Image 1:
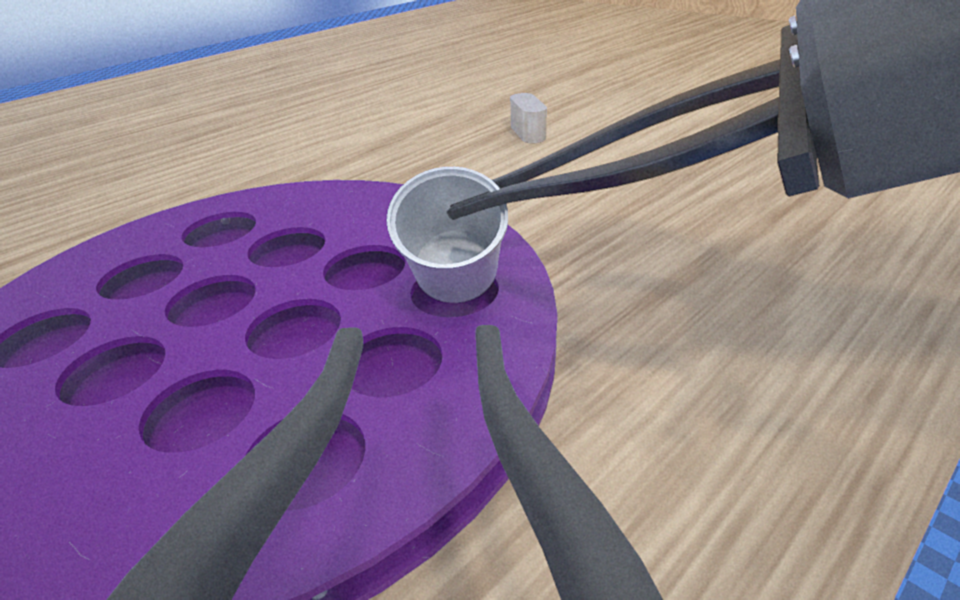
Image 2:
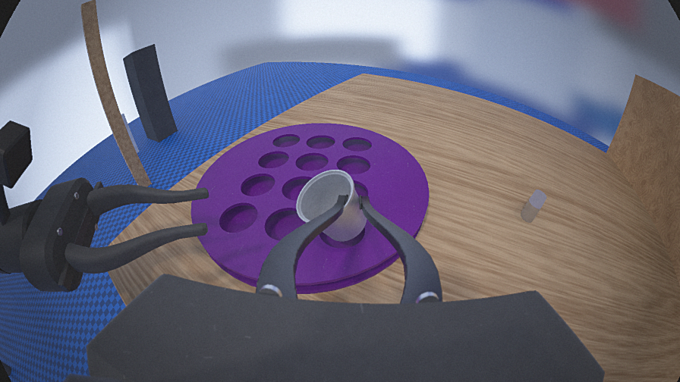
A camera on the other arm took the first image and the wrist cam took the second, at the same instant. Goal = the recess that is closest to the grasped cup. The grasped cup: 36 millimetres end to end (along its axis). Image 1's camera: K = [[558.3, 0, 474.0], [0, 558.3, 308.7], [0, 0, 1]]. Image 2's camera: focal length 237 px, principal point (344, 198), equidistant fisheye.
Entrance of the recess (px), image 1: (454, 289)
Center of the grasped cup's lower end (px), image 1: (455, 265)
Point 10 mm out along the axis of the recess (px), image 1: (452, 269)
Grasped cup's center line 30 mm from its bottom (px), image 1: (448, 224)
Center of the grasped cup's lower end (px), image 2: (346, 221)
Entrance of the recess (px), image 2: (341, 229)
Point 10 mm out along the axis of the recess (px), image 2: (341, 221)
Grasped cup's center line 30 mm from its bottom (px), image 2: (327, 199)
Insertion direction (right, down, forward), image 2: [0.00, 0.74, 0.67]
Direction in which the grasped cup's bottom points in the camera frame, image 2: [0.42, 0.55, 0.72]
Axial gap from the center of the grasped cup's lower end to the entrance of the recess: 10.3 mm
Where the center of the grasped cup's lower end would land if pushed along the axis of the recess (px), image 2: (345, 229)
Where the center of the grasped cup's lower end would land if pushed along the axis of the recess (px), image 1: (457, 285)
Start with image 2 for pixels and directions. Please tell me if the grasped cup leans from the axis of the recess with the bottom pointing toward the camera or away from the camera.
Away
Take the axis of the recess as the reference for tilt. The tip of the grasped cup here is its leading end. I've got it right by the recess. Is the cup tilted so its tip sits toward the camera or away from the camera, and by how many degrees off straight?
Tip away from the camera, 10.2°
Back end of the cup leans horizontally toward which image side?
Left
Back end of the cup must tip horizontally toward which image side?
Right
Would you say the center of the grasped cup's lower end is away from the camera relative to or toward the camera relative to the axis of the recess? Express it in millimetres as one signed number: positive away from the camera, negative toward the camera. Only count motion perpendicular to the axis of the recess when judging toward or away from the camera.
-0.1
